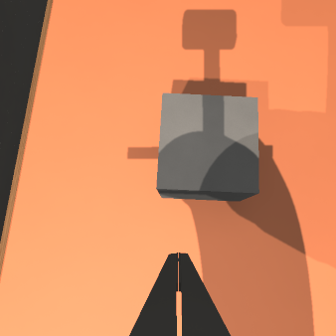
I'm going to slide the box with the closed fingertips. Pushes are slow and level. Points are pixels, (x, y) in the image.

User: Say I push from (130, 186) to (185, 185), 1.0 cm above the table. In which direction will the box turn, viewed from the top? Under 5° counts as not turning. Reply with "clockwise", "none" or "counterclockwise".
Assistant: counterclockwise

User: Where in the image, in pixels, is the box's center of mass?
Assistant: (204, 152)

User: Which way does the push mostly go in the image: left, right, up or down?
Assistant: right
